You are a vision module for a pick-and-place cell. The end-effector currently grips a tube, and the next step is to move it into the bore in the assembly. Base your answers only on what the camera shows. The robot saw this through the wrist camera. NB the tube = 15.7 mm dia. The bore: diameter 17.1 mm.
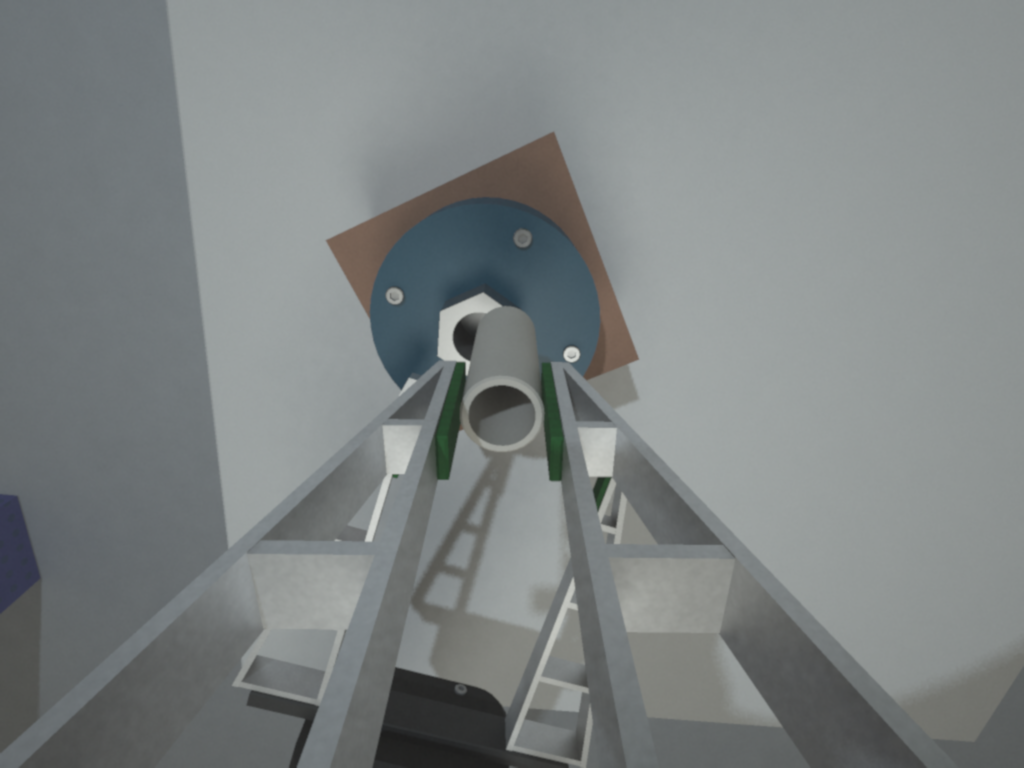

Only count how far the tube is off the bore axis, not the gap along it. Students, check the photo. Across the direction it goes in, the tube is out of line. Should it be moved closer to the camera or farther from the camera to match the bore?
Farther
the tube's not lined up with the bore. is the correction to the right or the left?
to the left
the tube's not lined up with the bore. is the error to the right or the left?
to the right
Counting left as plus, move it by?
8 mm
